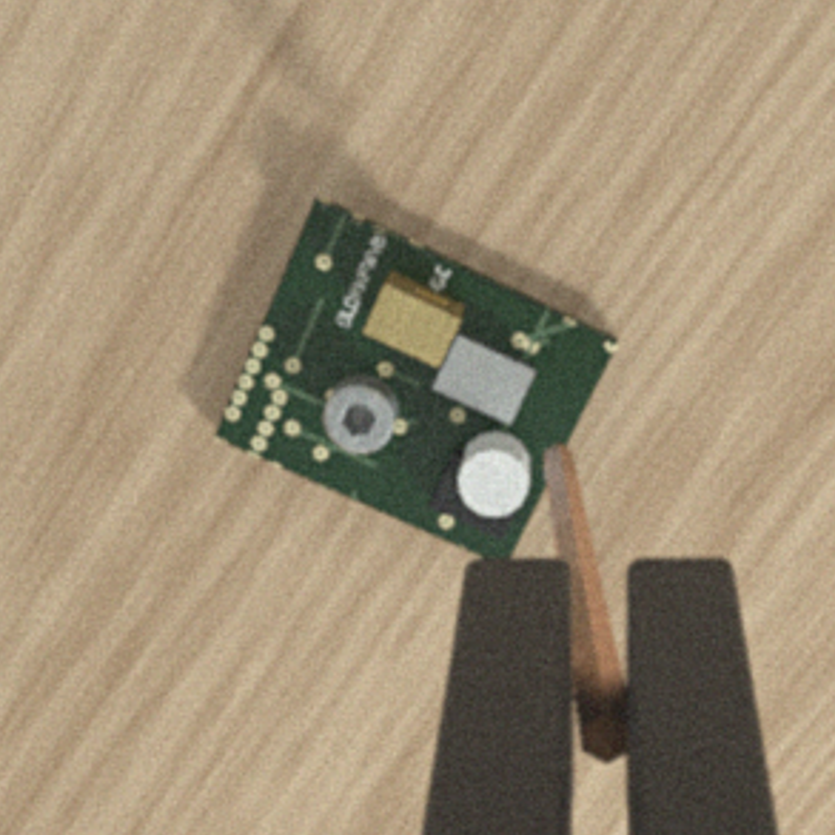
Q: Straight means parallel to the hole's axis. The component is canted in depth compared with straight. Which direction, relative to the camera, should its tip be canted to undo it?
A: Toward the camera

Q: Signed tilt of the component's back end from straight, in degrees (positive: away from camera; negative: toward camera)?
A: -8°

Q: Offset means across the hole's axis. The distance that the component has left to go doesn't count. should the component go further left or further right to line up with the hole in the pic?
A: further left
